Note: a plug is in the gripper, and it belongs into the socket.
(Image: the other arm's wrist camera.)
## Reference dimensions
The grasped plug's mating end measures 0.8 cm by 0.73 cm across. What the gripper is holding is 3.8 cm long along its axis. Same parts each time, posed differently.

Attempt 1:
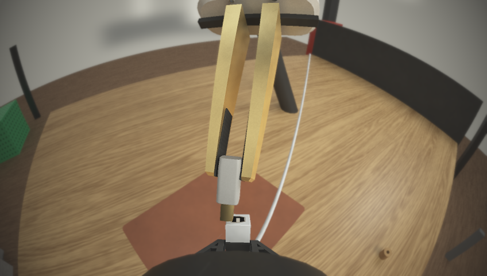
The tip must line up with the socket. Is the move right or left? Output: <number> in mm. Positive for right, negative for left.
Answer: +7.0
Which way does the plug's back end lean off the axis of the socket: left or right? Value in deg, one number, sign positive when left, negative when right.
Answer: -3
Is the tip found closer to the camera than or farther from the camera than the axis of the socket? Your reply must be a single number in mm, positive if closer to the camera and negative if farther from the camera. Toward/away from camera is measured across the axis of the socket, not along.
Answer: +6.0
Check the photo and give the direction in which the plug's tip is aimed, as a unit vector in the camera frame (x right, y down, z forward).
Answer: [-0.08, 1.00, 0.04]

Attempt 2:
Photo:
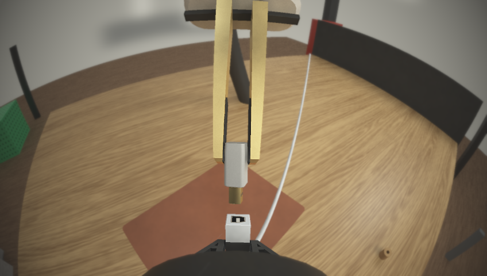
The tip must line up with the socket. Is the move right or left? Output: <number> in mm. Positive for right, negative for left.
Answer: +1.5
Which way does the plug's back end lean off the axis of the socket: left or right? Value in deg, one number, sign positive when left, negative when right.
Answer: +1
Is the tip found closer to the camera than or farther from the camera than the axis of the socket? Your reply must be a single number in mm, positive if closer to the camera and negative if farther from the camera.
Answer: -3.4
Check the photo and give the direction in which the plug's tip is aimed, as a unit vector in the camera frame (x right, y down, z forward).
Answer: [-0.01, 1.00, 0.05]

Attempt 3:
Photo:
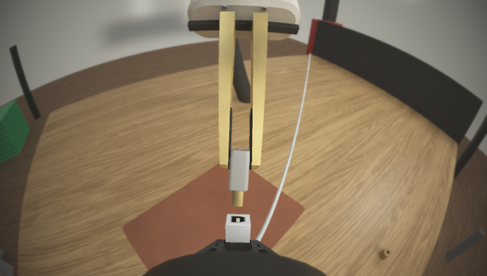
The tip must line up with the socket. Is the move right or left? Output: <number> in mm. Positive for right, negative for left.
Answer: +0.8
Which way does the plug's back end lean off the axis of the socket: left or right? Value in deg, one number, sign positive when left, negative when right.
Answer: -2
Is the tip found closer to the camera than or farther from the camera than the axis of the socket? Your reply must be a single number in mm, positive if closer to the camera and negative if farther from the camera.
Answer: -12.2
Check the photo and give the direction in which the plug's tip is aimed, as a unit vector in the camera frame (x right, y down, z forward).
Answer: [-0.07, 1.00, 0.02]

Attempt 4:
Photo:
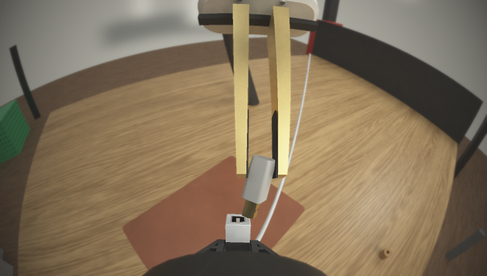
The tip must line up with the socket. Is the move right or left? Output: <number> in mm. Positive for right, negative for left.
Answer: -7.1
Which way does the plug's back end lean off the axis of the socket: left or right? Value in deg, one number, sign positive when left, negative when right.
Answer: -12
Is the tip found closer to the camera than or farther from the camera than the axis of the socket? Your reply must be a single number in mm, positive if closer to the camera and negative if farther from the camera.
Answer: +1.8
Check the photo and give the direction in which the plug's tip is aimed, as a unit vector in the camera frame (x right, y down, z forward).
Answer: [-0.23, 0.97, 0.05]

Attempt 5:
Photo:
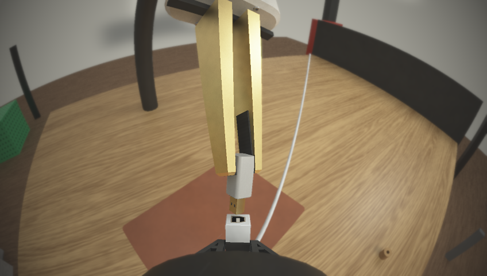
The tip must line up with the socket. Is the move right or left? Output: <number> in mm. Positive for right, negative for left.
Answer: +0.8
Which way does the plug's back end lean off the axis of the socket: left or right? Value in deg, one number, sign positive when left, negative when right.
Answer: -3
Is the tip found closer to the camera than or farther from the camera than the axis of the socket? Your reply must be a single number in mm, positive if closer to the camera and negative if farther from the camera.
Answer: -4.7
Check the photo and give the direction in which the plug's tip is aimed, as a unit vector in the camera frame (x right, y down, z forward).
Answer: [-0.09, 0.99, 0.06]

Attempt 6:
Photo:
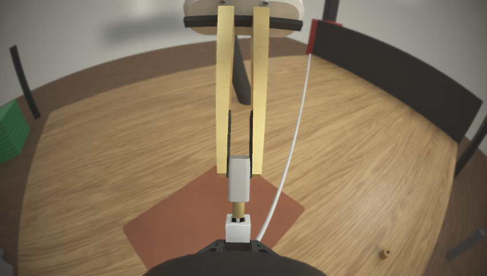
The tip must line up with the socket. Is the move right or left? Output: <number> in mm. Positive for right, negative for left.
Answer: 0.0
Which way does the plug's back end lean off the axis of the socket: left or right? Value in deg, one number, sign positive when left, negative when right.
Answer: 0
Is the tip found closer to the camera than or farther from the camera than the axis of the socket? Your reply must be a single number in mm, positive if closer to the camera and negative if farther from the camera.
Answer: 0.0
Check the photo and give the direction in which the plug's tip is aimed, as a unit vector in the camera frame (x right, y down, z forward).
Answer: [-0.03, 1.00, 0.06]

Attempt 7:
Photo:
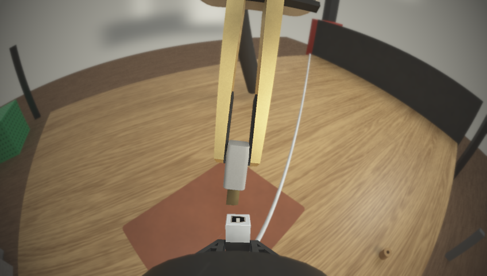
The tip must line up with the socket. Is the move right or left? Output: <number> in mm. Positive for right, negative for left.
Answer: +3.9
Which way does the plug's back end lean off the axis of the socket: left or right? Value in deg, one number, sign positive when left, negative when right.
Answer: -5
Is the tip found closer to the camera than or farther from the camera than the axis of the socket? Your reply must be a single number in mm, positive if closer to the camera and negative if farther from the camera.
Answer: -0.2
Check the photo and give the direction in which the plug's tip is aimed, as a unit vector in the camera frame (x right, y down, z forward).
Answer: [-0.12, 0.97, 0.20]

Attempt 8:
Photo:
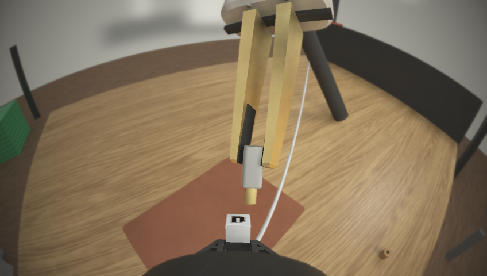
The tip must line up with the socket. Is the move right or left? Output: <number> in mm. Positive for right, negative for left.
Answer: -7.4
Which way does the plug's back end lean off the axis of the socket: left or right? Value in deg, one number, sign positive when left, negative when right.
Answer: -2
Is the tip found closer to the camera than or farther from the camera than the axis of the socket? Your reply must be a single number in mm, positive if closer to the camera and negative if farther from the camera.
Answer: -9.5
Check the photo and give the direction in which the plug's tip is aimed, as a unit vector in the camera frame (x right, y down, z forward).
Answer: [-0.06, 1.00, 0.03]
